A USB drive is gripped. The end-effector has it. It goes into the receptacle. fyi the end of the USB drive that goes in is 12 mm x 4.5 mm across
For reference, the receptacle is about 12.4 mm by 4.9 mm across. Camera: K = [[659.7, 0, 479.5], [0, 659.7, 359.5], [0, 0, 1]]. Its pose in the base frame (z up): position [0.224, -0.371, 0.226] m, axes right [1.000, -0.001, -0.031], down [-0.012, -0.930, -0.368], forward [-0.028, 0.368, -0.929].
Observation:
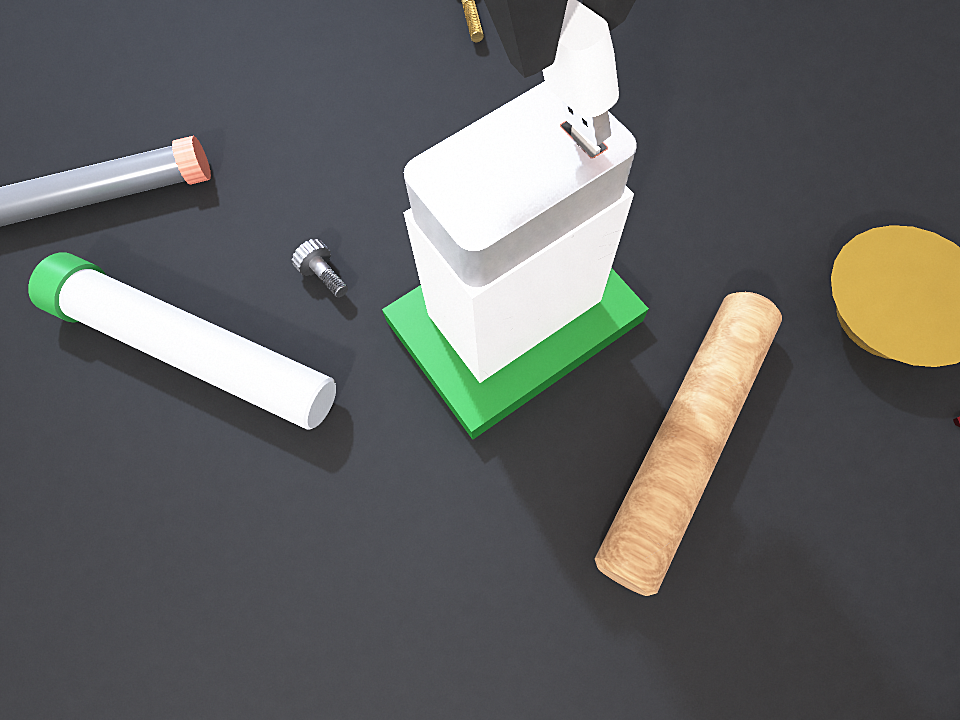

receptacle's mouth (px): [583, 136]
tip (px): [588, 128]
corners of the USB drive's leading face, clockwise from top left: [565, 120], [580, 109], [612, 135], [597, 147]
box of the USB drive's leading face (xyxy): [565, 109, 612, 147]
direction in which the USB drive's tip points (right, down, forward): [0.27, 0.40, 0.88]
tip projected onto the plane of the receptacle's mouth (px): [585, 143]
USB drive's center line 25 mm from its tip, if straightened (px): [603, 41]
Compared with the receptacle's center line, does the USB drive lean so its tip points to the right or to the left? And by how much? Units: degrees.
right, 14.3°
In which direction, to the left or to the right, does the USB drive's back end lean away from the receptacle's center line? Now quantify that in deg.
left, 14.3°
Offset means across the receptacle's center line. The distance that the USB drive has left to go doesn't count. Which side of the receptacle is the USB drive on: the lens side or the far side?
the lens side
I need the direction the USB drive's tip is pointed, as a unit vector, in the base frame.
[0.24, -0.05, -0.97]
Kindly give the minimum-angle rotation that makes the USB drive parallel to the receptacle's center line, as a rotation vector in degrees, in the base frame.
[3, 14, 0]
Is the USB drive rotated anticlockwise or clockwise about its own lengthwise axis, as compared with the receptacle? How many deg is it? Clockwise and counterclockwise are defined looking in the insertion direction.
clockwise, 0.4°
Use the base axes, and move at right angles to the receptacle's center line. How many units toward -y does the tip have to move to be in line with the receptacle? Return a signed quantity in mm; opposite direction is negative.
-2.2
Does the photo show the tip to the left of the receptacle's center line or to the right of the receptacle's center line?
right
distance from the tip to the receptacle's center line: 2.2 mm
